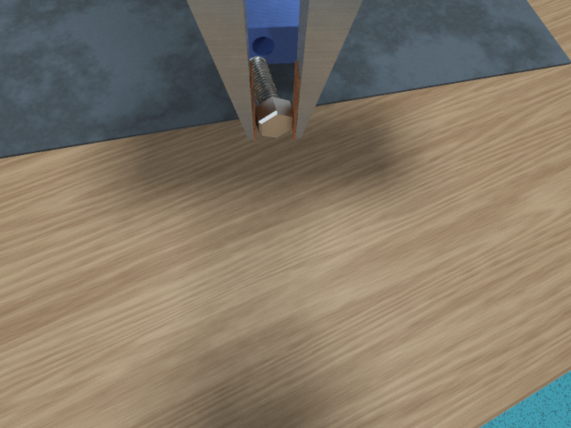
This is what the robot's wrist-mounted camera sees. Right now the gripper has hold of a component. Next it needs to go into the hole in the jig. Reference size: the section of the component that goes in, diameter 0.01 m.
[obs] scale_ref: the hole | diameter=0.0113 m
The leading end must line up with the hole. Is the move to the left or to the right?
Right
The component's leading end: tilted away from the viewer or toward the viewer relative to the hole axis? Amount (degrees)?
Away, 1 degree
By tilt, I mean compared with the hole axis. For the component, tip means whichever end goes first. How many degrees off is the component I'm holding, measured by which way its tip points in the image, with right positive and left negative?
-11°
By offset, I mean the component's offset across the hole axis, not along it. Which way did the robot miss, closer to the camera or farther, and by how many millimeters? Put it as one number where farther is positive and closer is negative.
-3.0 mm
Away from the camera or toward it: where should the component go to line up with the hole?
Away from it
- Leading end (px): (256, 64)
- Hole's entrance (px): (263, 46)
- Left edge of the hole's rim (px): (251, 46)
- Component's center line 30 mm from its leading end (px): (272, 113)
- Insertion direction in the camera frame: [-0.07, -0.92, 0.39]
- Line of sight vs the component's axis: 44 degrees
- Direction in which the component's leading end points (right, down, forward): [-0.27, -0.88, 0.40]
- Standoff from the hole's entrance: 14.8 mm
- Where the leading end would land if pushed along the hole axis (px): (254, 41)
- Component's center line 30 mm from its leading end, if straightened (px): (259, 116)
